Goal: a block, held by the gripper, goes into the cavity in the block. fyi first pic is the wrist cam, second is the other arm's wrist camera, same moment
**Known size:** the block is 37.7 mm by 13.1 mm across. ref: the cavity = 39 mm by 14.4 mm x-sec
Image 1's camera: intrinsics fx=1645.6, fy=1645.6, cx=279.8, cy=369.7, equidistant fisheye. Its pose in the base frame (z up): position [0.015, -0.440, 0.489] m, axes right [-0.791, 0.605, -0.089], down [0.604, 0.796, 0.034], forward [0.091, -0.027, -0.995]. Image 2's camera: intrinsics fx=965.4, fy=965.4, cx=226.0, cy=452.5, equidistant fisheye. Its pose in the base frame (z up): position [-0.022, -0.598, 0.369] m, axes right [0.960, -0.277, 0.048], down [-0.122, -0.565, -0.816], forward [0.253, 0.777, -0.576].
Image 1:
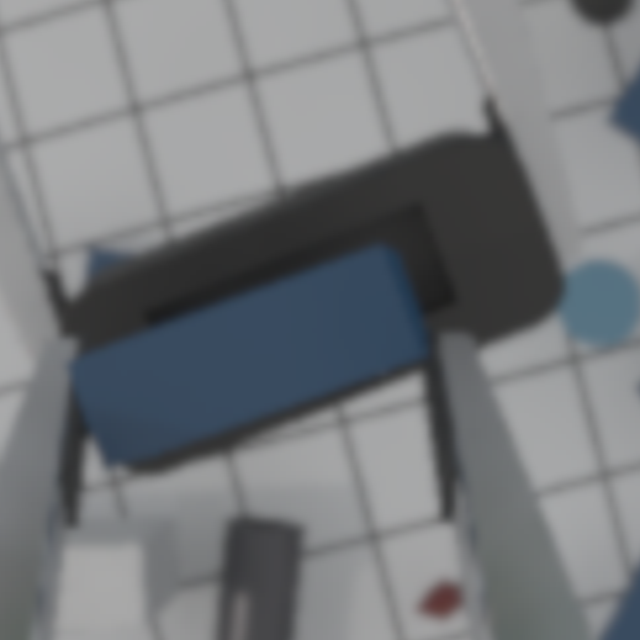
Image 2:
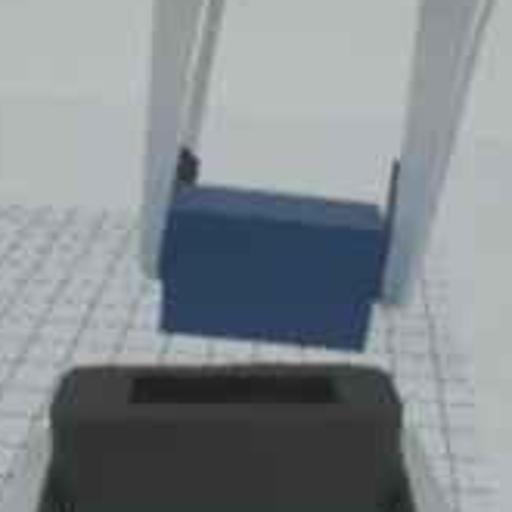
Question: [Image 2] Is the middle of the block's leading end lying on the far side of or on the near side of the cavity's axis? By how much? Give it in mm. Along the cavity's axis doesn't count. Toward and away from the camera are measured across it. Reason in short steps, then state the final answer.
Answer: Leading end at (261, 326), cavity at (233, 388)
Gap along the axis ≈ 11.5 mm
Pushed straight in, it lands at (261, 383)
Its miss has a component of 5.7 px to the far side
Scale that way ≈ 1.93 px/mm
Offset = 5.7 / 1.93 = 3.0 mm
Answer: Far side, 3.0 mm
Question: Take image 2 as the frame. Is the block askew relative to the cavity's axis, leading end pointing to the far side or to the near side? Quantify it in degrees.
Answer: Far side, 11°
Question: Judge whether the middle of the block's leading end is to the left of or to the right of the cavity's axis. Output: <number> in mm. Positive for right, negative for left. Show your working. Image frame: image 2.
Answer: Leading end at (261, 326), cavity at (233, 388)
Gap along the axis ≈ 11.5 mm
Pushed straight in, it lands at (261, 383)
Its miss has a component of 27.0 px right
Scale that way ≈ 5.27 px/mm
Offset = 27.0 / 5.27 = 5.1 mm
Answer: 5.1
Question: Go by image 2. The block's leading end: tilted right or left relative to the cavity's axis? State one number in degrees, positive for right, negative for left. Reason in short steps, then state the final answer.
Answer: Leading end at (261, 326)
20 mm back along its center line: (274, 228)
If it were straight, that would be at (262, 221)
The difference has a component of 11.6 px right
At about 5.61 px/mm, that's 11.6 / 5.61 = 2.1 mm
Its back end leans asin(2.1 / 20) = 6° that way, so its leading end points left
Answer: -6
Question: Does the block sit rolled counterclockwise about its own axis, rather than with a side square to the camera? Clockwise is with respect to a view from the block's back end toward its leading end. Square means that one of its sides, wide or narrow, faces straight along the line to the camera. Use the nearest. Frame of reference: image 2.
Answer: Yes
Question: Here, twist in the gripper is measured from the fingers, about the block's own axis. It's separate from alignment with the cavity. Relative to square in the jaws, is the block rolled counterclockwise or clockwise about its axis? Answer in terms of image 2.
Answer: Counterclockwise
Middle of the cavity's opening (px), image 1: (301, 306)
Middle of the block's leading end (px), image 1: (273, 355)
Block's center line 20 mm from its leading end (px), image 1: (247, 359)
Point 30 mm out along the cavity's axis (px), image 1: (309, 343)
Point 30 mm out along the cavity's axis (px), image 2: (234, 232)
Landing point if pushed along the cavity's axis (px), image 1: (272, 341)
